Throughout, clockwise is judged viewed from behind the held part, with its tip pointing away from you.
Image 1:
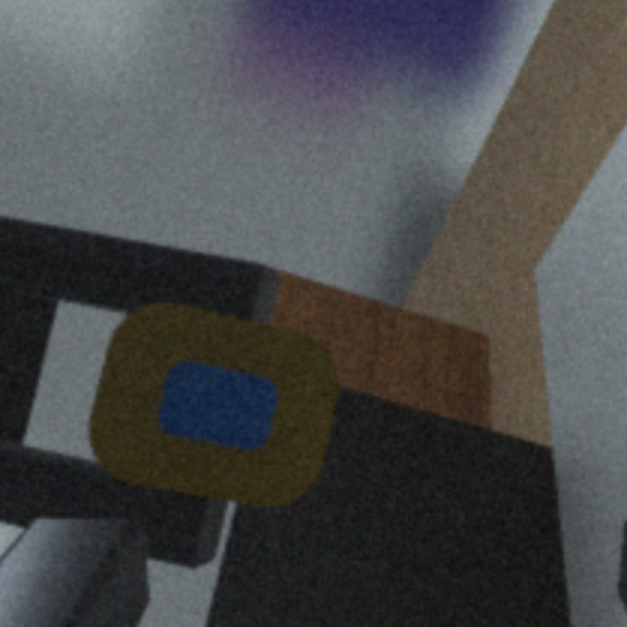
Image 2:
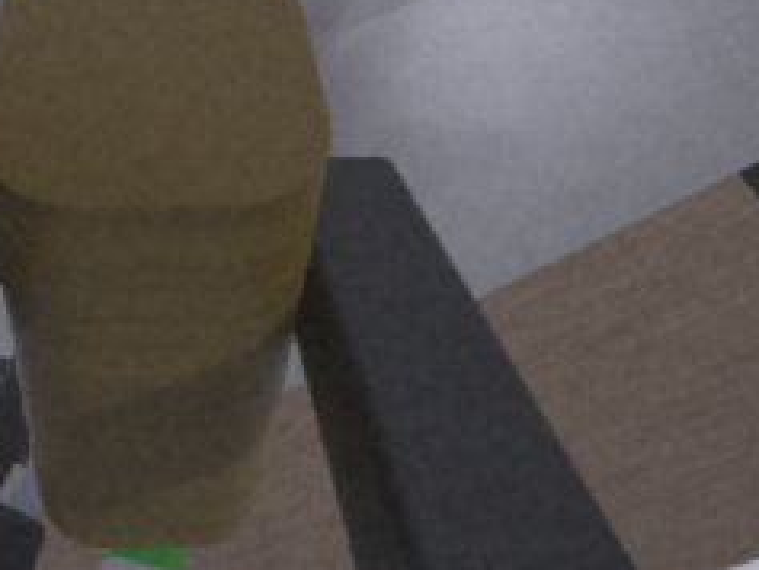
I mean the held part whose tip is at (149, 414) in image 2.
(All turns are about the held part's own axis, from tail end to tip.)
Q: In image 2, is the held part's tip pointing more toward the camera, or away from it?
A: away
